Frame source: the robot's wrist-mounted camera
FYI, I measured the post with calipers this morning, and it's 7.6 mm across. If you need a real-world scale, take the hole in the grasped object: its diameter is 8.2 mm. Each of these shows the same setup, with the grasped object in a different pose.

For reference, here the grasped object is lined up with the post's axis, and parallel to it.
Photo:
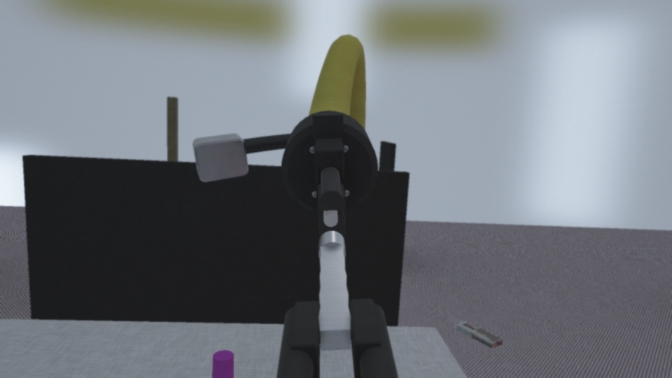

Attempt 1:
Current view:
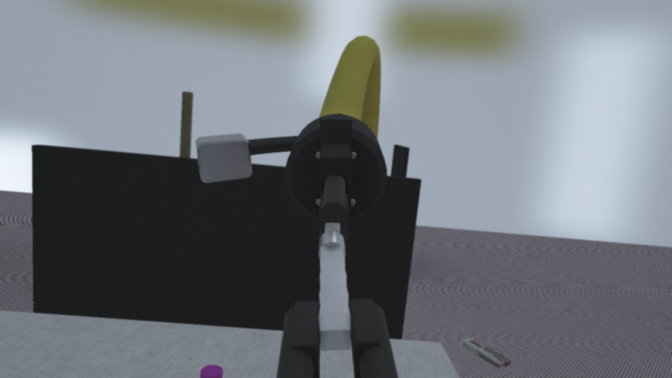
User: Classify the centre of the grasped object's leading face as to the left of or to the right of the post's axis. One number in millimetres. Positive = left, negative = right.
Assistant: 0.0
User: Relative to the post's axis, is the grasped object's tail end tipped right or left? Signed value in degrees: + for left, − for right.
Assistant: -2
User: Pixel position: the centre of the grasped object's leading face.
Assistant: [331, 242]
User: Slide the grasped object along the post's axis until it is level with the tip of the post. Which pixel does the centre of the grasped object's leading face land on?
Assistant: [332, 233]
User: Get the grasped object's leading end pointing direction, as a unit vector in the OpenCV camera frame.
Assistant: [-0.03, -0.31, 0.95]

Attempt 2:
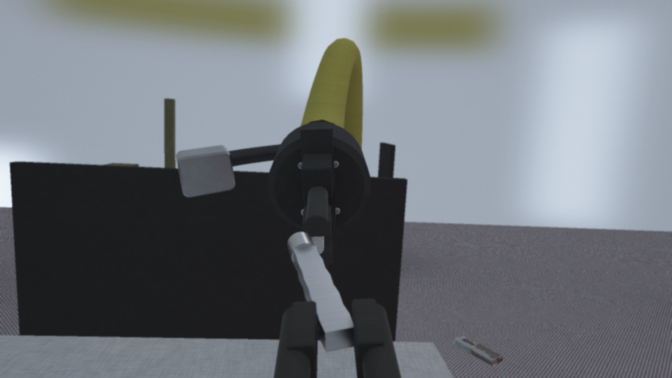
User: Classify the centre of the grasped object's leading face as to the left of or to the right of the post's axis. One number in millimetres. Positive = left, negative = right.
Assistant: +8.0
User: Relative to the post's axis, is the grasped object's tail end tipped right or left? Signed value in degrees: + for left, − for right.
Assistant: -13
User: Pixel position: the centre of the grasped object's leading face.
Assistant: [299, 243]
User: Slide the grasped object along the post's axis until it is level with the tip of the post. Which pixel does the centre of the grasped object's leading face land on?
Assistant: [300, 236]
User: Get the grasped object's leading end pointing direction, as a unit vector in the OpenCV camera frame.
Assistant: [-0.25, -0.31, 0.92]

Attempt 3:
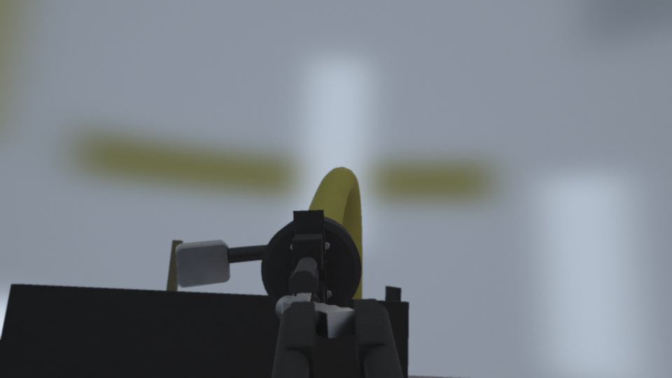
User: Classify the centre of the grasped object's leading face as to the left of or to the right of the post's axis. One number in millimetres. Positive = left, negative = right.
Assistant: +5.7
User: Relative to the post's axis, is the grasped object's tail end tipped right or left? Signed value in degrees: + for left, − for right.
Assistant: -19
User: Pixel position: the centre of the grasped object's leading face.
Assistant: [288, 308]
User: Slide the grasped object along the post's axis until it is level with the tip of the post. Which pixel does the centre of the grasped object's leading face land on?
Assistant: [290, 302]
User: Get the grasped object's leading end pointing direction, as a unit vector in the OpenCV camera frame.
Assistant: [-0.34, 0.19, 0.92]

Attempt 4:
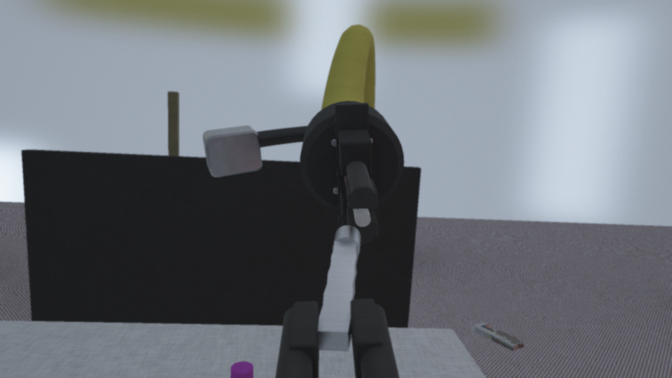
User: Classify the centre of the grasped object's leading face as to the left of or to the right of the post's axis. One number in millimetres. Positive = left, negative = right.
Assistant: +8.3
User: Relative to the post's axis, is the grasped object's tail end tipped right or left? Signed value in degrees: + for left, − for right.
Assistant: +7
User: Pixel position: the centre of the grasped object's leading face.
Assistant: [348, 236]
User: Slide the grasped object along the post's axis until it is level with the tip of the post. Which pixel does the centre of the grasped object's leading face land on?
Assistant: [347, 230]
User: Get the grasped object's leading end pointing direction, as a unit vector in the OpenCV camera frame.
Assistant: [0.09, -0.36, 0.93]

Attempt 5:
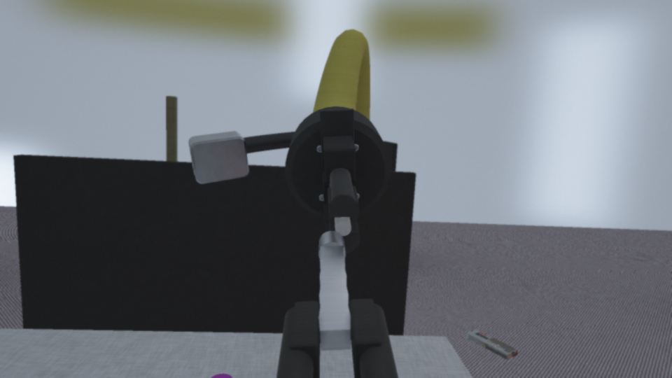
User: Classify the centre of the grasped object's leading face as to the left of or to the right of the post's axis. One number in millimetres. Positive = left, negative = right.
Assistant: +5.9
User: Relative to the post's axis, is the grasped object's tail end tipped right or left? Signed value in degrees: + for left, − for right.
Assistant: 0
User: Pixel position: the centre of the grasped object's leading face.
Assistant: [331, 242]
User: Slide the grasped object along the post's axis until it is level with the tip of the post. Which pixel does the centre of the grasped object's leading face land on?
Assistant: [331, 242]
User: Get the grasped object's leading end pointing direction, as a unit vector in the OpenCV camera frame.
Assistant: [-0.03, -0.31, 0.95]

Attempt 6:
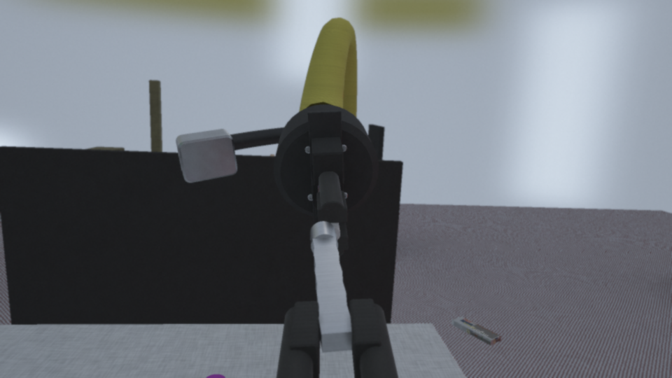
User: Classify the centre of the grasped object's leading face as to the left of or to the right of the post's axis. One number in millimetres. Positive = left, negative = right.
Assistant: +4.4
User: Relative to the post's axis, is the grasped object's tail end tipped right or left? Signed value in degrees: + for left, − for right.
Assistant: -2
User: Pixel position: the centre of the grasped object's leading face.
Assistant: [322, 232]
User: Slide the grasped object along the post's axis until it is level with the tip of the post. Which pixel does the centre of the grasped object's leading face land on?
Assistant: [322, 228]
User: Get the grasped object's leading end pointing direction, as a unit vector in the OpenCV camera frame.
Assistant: [-0.09, -0.39, 0.92]

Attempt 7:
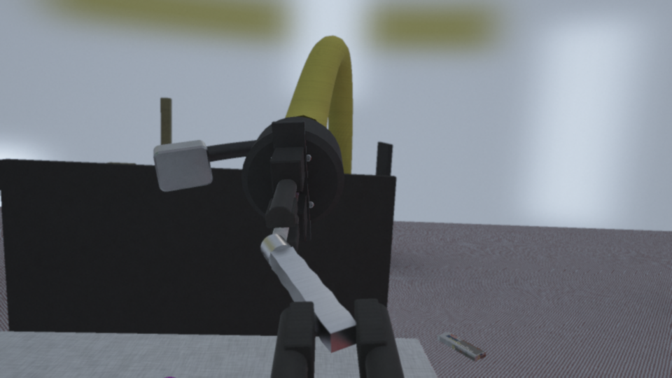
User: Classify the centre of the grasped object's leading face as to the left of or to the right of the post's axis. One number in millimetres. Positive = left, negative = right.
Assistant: +1.9
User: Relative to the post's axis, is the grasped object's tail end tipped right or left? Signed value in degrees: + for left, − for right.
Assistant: -24
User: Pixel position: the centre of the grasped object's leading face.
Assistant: [273, 245]
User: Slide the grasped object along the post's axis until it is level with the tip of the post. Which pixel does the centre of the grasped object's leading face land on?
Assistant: [276, 233]
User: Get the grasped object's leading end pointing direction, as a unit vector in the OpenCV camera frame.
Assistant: [-0.44, -0.30, 0.85]
